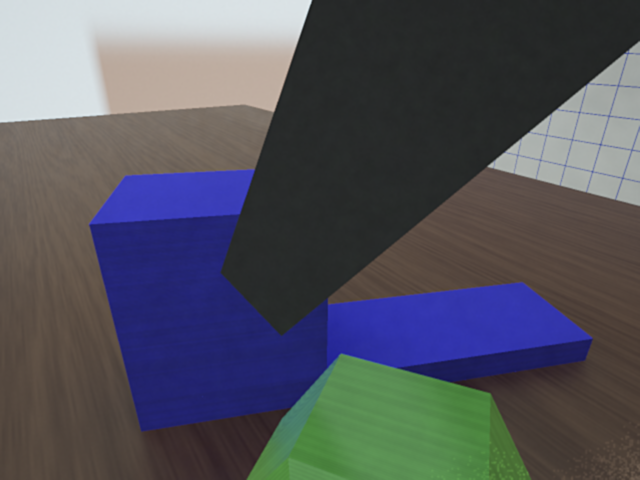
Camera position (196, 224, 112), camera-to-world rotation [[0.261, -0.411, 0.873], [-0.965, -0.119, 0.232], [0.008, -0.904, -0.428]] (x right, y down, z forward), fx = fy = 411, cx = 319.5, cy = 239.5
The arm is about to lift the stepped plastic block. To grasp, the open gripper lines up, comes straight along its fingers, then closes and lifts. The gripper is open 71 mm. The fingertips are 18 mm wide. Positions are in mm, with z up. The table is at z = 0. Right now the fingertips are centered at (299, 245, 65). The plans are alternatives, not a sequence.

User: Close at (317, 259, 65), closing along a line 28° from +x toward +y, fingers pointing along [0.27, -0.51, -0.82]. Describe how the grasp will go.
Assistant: It's held firmly, and lifts cleanly.

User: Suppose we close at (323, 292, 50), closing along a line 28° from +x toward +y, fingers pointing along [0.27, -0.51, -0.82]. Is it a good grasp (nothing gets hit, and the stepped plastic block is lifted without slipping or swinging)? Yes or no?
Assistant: No

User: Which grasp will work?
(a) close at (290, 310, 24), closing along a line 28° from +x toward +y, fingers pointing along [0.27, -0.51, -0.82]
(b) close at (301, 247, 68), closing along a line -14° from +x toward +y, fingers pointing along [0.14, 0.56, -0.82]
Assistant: (a)

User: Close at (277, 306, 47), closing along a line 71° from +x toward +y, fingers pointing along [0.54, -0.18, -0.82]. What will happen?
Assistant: It slips out as the fingers close.

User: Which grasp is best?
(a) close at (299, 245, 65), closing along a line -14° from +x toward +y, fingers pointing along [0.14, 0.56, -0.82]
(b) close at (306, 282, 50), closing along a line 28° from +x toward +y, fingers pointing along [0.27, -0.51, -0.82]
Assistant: (b)

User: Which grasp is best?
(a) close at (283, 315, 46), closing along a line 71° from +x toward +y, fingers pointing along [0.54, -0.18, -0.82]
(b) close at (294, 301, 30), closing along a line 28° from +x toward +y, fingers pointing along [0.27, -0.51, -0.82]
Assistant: (b)
